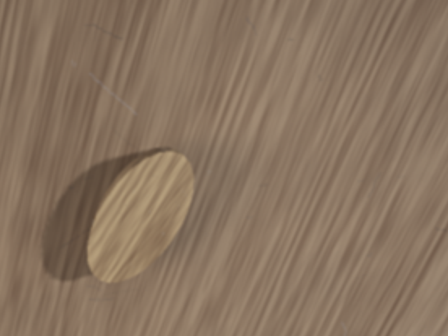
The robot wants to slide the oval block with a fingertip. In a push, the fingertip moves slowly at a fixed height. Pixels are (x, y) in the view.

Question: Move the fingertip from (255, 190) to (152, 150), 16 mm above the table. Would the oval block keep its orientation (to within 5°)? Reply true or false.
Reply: false

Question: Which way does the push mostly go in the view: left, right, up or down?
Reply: left
